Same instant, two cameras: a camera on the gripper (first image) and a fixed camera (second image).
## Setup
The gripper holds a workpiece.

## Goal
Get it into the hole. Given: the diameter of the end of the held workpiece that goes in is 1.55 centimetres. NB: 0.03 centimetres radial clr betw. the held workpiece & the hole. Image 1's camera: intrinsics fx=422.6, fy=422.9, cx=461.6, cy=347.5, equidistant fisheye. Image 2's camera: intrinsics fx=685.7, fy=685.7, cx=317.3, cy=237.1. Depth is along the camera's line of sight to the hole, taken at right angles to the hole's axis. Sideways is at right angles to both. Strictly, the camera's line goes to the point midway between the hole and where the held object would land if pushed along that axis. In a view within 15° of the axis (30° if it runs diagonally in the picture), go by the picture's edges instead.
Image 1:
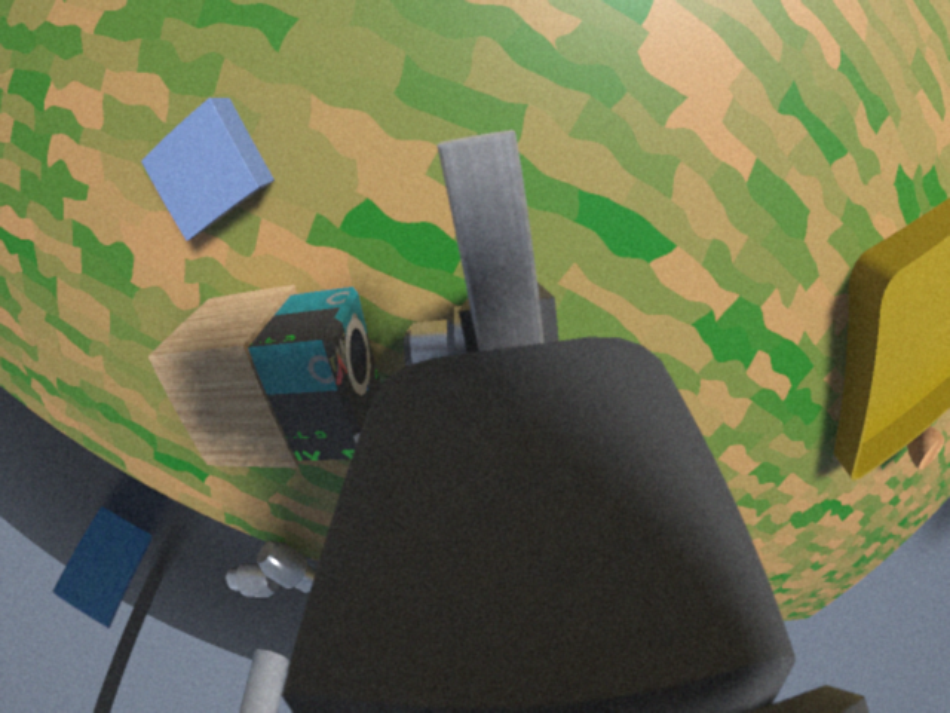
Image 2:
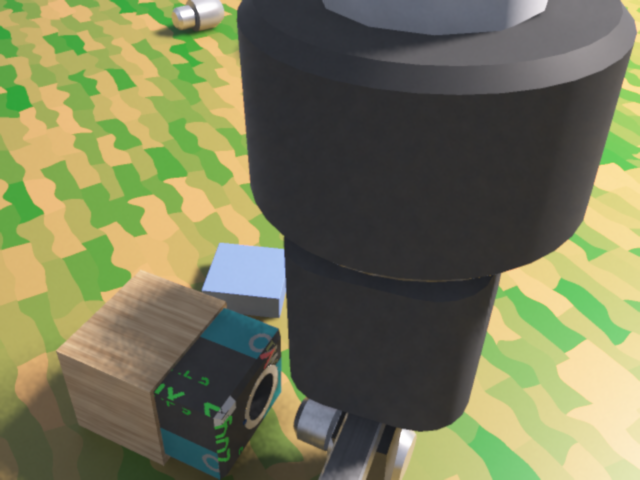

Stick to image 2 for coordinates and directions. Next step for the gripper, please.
It's lined up and straight, so slide it straight in.
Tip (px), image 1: (408, 351)
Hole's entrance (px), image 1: (358, 356)
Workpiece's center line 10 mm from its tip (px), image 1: (444, 348)
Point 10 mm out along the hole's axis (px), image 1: (392, 353)
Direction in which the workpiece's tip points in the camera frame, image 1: [-0.99, 0.08, 0.07]
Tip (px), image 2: (301, 413)
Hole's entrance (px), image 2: (261, 396)
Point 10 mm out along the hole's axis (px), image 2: (289, 408)
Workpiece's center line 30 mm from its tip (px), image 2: (389, 450)
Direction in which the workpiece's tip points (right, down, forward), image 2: [-0.90, -0.29, 0.32]
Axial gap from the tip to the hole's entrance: 14.3 mm
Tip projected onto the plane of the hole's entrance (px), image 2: (261, 396)
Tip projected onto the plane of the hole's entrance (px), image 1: (358, 356)
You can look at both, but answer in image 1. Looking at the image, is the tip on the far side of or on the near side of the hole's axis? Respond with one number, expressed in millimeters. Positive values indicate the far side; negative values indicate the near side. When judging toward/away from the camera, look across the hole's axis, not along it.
0.0
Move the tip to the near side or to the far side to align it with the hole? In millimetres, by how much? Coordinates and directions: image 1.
0.0 mm
